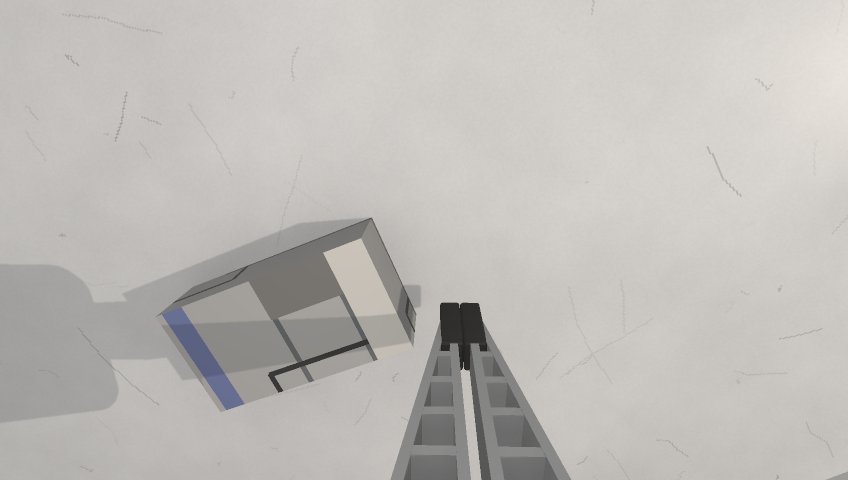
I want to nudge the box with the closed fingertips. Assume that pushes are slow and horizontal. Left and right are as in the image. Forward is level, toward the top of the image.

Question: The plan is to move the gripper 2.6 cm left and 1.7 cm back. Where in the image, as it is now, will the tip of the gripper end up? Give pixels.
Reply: (380, 357)

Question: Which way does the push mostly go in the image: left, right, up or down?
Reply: left

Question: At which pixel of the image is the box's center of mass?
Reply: (295, 315)

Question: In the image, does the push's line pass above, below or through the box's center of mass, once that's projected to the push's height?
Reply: Below it

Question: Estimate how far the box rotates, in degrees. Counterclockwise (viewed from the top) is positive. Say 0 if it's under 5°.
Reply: -18
